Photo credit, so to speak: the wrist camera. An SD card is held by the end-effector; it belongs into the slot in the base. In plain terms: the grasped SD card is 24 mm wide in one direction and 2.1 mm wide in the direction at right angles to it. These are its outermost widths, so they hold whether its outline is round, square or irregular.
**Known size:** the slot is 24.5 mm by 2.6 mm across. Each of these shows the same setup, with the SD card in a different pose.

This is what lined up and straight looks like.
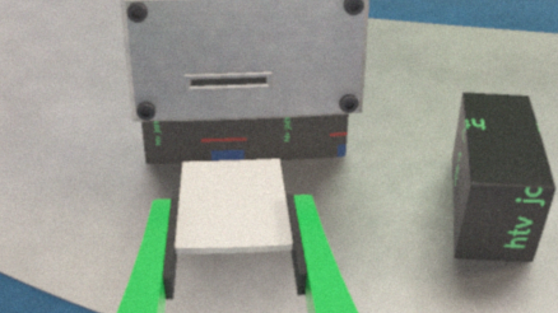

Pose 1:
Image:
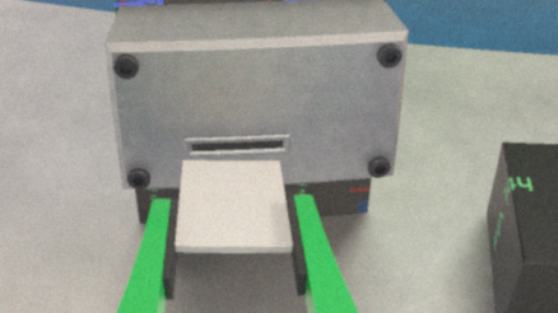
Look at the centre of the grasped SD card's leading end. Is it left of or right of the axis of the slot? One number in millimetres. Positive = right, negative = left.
-1.9
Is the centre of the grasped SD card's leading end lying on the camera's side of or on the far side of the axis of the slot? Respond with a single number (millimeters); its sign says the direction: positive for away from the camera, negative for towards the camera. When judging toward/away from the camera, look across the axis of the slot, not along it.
-1.2
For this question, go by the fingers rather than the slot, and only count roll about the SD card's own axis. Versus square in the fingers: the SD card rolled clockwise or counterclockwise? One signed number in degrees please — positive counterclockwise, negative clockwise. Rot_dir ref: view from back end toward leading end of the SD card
-3
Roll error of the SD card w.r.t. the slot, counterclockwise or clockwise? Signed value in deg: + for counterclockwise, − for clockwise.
-3
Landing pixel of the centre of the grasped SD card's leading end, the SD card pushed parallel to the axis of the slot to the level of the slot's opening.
(230, 143)

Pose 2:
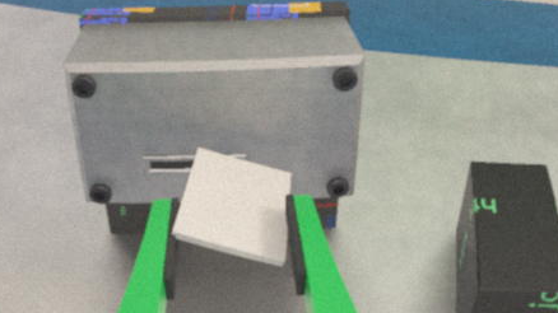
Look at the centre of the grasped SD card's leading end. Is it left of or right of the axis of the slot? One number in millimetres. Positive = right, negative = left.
+12.6
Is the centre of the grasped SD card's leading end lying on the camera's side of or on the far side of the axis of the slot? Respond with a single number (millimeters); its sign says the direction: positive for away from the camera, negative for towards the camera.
-7.4
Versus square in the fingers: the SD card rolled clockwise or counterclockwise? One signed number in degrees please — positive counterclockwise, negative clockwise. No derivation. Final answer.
-17
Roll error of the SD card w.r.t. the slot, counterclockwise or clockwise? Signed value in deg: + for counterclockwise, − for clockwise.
-17
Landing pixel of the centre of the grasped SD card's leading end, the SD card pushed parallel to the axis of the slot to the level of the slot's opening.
(242, 143)

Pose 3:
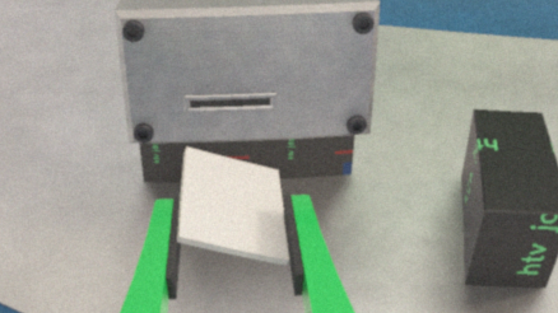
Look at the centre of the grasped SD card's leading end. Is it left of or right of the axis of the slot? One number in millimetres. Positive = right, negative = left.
-0.2
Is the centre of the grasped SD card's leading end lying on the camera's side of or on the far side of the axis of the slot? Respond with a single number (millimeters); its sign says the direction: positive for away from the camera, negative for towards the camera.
-2.4
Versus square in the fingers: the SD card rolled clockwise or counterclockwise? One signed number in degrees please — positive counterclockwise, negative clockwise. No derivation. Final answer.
-20
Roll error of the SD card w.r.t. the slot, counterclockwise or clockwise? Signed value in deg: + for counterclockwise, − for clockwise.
-20
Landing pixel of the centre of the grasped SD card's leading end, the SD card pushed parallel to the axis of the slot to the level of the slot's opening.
(229, 97)

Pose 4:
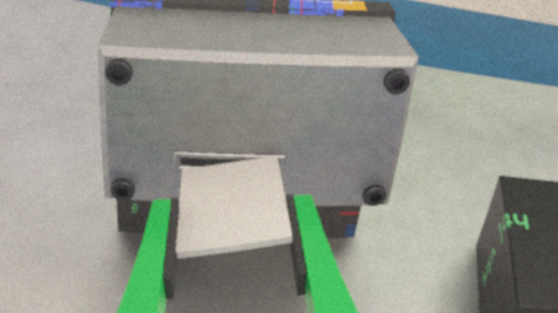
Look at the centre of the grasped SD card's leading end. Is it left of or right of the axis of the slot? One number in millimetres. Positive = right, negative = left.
+0.2
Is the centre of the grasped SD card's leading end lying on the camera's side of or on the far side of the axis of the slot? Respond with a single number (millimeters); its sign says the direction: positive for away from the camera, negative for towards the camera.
0.0
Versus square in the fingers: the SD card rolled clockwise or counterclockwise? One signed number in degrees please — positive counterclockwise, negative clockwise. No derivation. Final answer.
+8
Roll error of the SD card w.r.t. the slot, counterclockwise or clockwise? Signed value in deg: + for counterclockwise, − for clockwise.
+12
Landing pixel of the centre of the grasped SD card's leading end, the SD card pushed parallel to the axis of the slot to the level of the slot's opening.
(230, 164)

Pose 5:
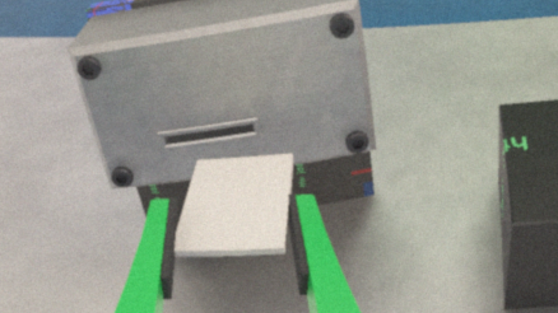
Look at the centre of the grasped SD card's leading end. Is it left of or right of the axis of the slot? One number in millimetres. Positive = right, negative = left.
+9.7
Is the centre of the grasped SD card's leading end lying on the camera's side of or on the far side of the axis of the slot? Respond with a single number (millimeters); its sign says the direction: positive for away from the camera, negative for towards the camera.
-1.2
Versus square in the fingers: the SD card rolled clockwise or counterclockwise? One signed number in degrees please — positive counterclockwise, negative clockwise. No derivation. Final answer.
+9
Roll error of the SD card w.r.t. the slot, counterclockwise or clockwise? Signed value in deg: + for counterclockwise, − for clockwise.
-1
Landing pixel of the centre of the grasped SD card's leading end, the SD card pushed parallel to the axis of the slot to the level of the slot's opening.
(245, 134)
